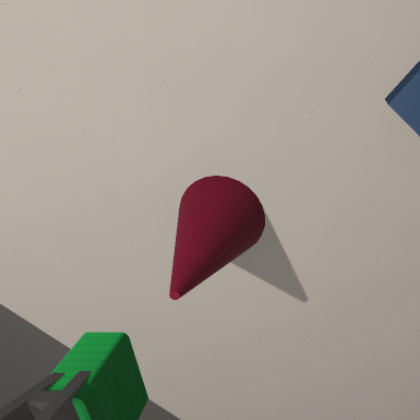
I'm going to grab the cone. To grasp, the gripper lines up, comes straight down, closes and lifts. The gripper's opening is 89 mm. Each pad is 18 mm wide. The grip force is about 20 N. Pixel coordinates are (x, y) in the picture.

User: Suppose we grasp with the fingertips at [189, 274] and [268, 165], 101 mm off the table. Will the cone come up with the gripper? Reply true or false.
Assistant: false
